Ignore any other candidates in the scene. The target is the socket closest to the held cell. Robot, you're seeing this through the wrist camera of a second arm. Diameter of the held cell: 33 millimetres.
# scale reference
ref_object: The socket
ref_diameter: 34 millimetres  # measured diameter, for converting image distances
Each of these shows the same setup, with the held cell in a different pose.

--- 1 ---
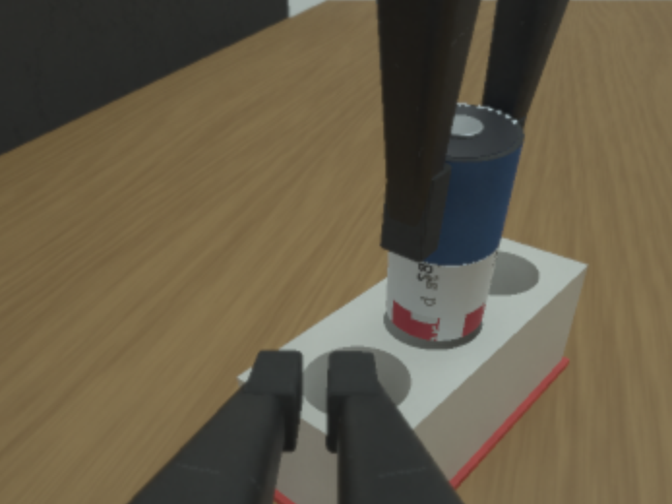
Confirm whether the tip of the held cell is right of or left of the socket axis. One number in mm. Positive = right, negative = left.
0.2
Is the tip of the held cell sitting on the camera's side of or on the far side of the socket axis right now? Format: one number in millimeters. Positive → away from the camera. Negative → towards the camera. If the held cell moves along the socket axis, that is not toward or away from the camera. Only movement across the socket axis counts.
-0.1
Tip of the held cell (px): [434, 307]
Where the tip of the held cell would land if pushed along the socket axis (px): [433, 319]
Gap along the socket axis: 5.1 mm

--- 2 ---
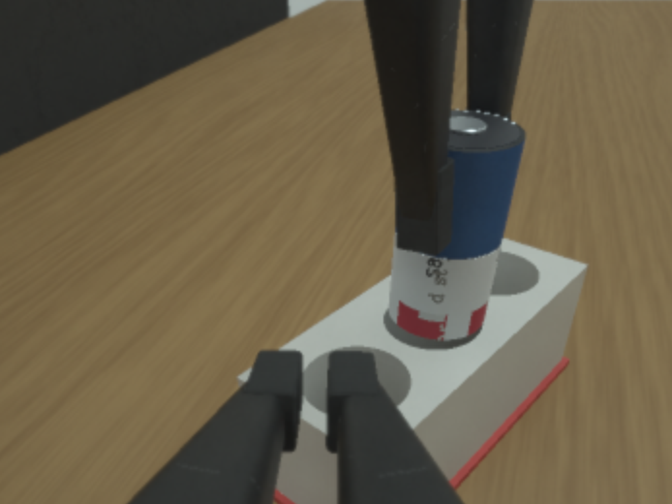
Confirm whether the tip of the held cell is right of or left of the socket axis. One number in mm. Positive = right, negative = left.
0.9
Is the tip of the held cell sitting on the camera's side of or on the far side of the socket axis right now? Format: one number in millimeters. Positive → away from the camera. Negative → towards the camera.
2.0
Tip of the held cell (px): [436, 311]
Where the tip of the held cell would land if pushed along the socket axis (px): [435, 316]
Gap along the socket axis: 2.3 mm

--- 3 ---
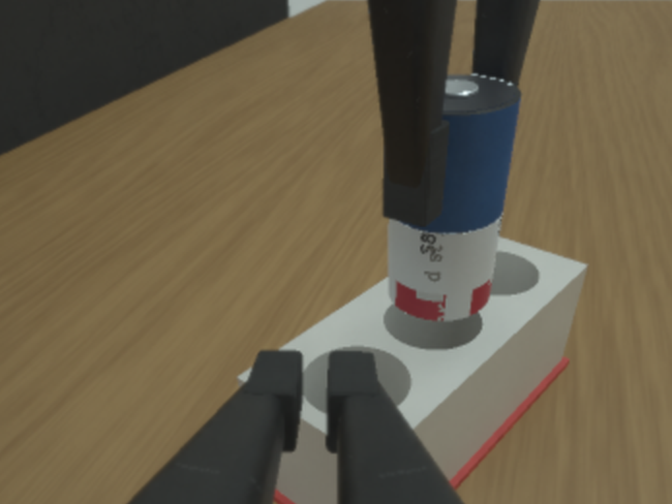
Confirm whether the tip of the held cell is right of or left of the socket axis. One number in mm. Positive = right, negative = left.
1.1
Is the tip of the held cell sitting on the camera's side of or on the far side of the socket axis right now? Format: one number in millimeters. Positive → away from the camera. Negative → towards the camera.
-1.8
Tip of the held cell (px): [438, 291]
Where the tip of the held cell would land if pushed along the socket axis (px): [435, 323]
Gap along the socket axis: 12.7 mm

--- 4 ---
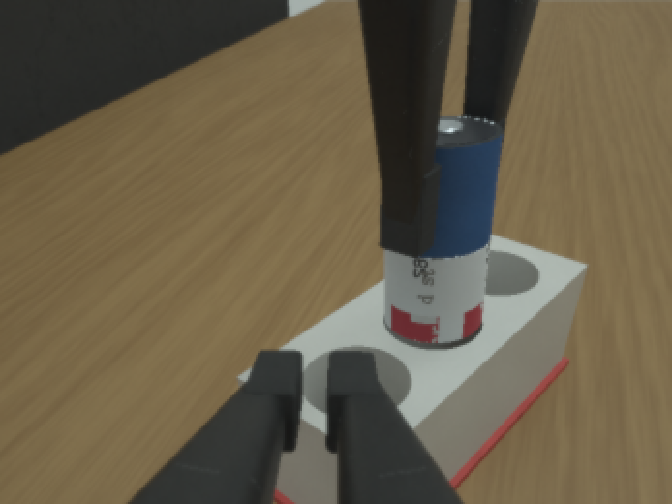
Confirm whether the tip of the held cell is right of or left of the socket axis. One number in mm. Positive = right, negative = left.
0.0
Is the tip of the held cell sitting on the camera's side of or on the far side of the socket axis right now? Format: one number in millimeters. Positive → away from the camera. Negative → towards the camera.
0.0
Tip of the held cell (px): [432, 317]
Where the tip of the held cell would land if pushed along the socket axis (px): [432, 319]
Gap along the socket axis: 1.1 mm
